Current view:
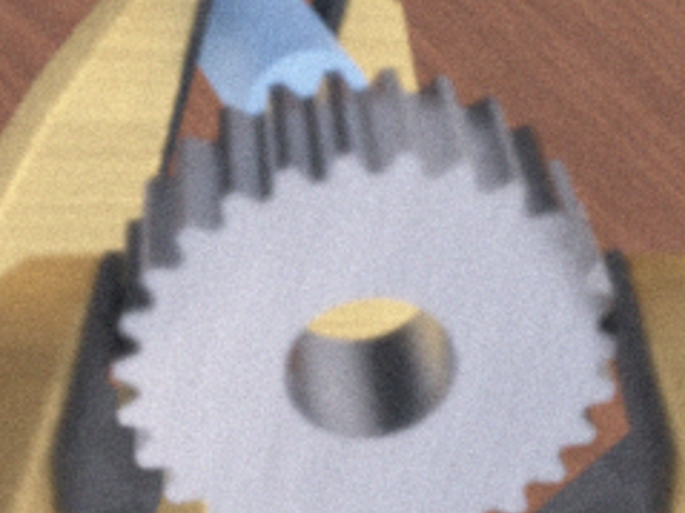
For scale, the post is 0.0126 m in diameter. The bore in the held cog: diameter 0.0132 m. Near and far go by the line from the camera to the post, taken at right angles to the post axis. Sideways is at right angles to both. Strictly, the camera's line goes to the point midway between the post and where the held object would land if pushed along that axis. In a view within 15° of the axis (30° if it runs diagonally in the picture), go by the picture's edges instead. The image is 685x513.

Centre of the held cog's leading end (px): (355, 273)
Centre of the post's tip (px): (307, 109)
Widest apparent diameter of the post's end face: 132 px
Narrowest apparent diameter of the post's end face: 110 px
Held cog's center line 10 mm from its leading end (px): (367, 350)
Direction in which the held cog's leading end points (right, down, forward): [-0.11, -0.43, 0.90]
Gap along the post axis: 29.1 mm
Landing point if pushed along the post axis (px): (249, 114)
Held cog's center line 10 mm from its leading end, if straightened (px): (400, 340)
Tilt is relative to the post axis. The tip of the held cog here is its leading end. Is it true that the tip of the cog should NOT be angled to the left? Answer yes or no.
no
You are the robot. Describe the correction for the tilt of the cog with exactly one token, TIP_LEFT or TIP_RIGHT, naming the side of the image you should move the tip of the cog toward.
TIP_LEFT
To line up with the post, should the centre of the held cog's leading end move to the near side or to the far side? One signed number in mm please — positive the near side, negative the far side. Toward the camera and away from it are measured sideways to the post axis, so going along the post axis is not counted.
-3.4
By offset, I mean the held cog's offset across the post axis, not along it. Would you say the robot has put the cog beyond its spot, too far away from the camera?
No
